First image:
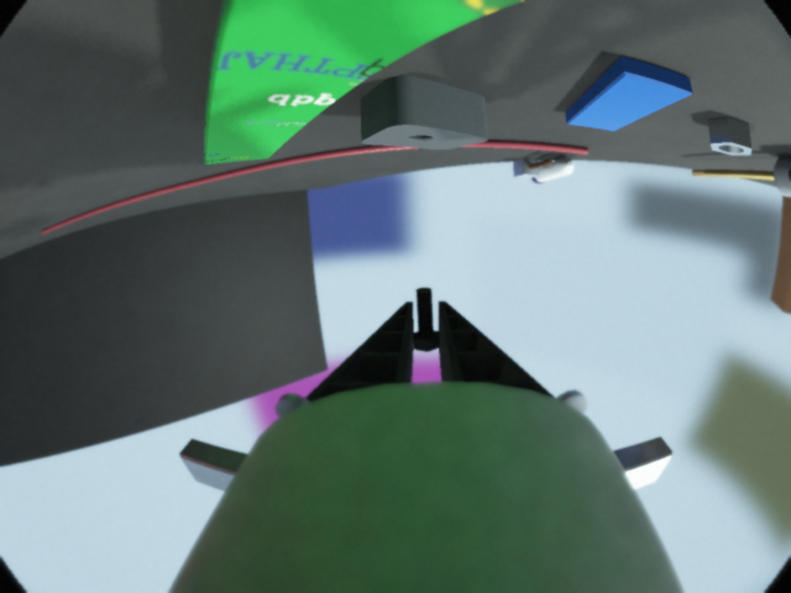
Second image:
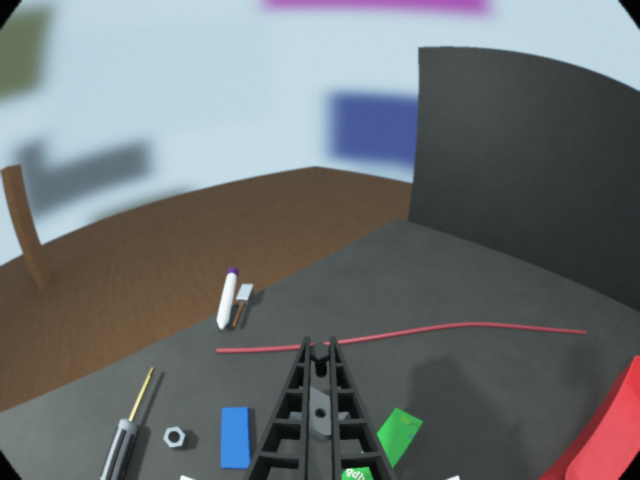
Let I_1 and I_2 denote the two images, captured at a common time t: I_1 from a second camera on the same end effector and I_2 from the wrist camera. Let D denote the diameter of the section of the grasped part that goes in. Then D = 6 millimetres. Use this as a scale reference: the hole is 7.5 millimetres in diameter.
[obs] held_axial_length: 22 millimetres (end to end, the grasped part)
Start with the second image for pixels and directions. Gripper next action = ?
Tilt the grasped part's tail end 2° right, pivoting on its leading end. Move the grasped part 2.7 mm closer to the camera. Then guide it straight in.
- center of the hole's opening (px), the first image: (419, 138)
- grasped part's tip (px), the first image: (423, 289)
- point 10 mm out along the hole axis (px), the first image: (421, 168)
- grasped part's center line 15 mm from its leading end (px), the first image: (425, 328)
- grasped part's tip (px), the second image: (321, 373)
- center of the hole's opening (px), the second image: (320, 412)
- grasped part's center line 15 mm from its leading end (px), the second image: (320, 358)
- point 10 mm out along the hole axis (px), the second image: (320, 407)
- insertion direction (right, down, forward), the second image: [0.00, 0.90, 0.44]
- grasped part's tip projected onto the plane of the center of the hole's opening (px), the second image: (321, 409)
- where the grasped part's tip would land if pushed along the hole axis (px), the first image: (419, 140)

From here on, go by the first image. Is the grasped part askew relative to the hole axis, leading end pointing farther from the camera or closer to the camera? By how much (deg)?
1° farther
